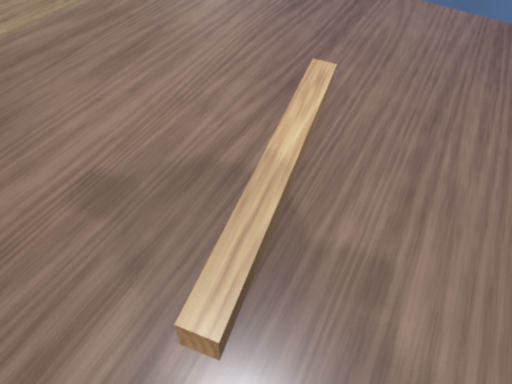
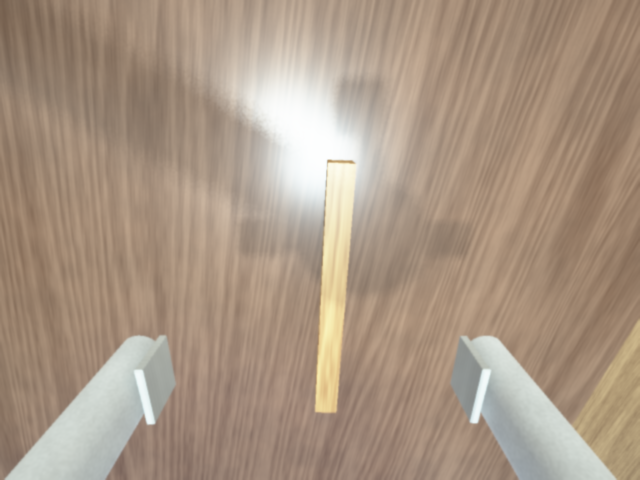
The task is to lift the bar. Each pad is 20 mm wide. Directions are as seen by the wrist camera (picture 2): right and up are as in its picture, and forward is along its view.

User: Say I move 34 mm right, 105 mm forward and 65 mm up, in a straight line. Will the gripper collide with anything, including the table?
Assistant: No.
